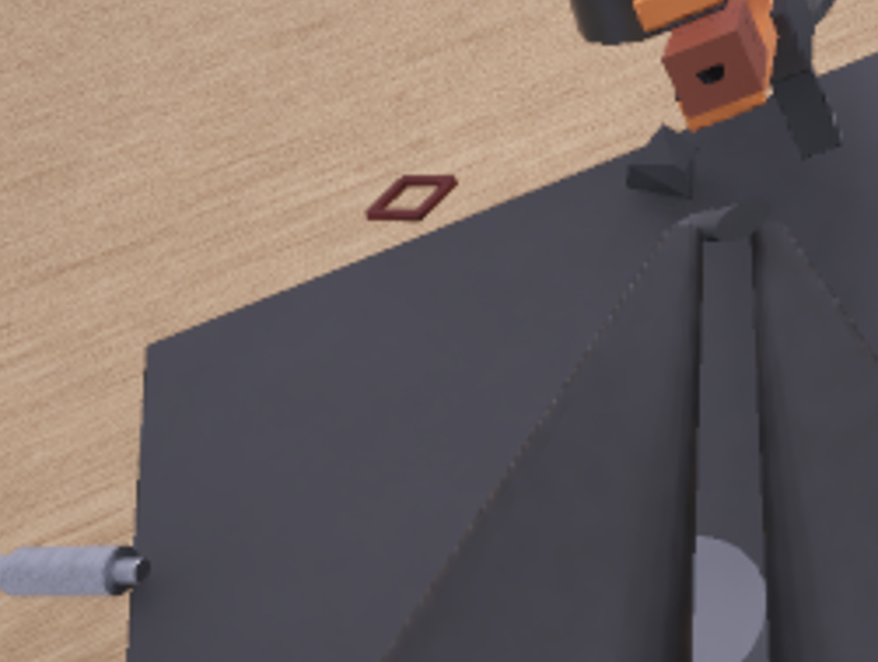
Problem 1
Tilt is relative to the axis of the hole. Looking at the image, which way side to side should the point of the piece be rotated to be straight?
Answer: Right

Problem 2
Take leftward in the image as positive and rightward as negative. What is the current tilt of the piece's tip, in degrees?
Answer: 9°

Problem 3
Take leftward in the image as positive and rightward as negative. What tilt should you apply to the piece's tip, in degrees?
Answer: -9°

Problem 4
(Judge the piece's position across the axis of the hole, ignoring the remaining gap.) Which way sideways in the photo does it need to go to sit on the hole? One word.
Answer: left

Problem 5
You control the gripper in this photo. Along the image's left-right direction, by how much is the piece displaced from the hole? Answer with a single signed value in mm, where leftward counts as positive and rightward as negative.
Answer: -1.2 mm

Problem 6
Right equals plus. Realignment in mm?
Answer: -1.2 mm

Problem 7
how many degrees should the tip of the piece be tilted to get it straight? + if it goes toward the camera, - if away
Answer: +31°

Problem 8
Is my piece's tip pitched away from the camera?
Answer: Yes.

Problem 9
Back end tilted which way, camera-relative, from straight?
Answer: Toward the camera.

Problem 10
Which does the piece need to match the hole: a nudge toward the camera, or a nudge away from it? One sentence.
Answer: It needs a nudge away from the camera.
